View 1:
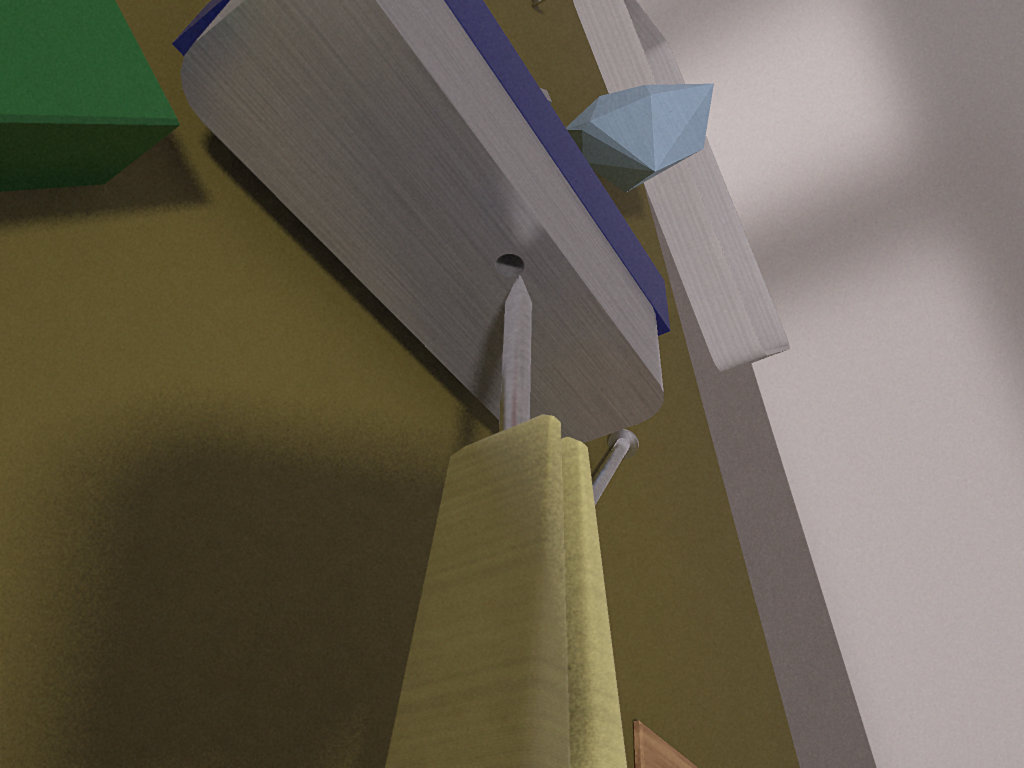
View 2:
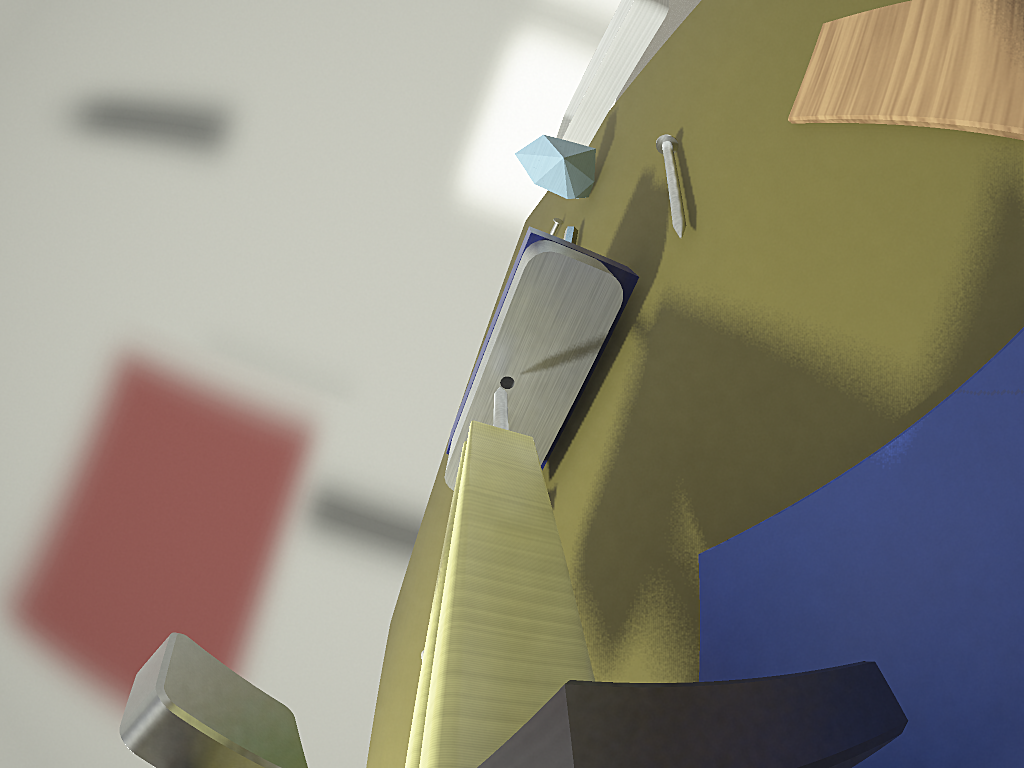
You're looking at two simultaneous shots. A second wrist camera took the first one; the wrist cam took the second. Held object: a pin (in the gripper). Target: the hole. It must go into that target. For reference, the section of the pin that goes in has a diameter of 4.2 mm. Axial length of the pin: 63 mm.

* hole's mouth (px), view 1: [510, 265]
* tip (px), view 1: [519, 277]
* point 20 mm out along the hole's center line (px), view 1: [501, 347]
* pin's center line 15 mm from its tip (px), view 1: [517, 343]
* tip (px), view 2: [500, 387]
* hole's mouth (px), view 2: [507, 382]
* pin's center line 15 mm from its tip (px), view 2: [500, 407]
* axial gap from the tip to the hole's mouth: 5 mm
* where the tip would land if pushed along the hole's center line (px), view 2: [501, 380]
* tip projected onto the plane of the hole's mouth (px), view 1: [521, 259]
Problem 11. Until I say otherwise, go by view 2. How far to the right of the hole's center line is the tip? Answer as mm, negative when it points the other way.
-2
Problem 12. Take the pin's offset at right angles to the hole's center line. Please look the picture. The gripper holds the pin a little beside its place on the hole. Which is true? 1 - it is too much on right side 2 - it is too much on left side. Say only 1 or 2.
2
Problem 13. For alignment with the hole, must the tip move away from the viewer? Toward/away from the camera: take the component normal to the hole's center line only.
yes
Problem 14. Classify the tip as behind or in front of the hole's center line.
in front
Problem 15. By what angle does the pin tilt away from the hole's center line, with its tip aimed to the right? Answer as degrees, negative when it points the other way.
-1
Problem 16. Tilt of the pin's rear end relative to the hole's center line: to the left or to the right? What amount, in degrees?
1° right
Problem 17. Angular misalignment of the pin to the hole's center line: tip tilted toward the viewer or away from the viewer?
away
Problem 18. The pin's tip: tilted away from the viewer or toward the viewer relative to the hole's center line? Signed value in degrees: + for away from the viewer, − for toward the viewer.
+3
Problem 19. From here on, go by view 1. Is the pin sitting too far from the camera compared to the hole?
No
